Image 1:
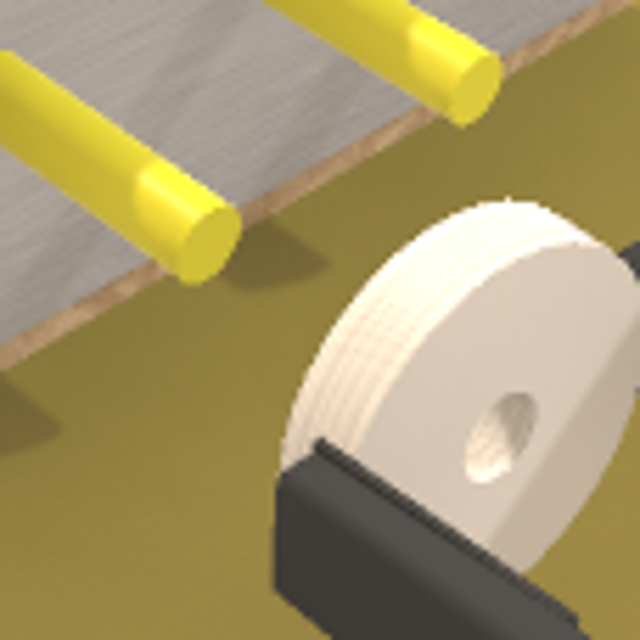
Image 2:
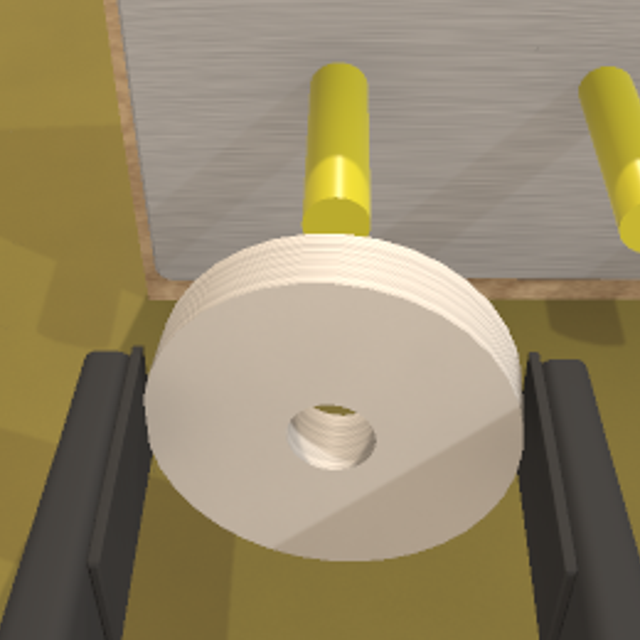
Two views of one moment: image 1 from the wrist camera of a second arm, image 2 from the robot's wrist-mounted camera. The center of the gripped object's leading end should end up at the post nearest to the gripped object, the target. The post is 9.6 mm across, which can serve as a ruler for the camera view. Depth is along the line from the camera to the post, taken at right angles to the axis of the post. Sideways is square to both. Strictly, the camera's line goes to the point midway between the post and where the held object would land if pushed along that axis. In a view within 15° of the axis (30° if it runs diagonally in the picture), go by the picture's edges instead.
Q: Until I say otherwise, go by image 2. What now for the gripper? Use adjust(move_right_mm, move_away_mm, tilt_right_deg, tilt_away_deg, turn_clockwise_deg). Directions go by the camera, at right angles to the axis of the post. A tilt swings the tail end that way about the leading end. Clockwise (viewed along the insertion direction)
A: adjust(-0.6, 1.7, 5, 4, 0)
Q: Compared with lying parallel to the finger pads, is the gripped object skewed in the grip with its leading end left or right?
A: right
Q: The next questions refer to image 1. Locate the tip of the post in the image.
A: (209, 245)
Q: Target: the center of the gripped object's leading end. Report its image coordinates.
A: (436, 389)
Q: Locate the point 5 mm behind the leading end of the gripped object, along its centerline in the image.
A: (471, 415)
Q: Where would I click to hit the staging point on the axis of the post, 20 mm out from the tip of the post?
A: (341, 340)
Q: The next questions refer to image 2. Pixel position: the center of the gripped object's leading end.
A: (339, 383)
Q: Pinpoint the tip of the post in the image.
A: (336, 225)
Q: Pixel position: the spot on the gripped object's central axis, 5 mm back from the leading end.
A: (334, 412)
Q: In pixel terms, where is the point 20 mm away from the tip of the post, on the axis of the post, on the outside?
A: (334, 321)
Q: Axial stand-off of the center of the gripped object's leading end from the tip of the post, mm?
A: 32.7 mm
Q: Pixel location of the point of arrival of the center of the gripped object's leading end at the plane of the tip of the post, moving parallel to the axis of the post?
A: (341, 215)
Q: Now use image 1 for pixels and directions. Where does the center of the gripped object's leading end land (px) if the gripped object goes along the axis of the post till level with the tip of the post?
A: (214, 230)
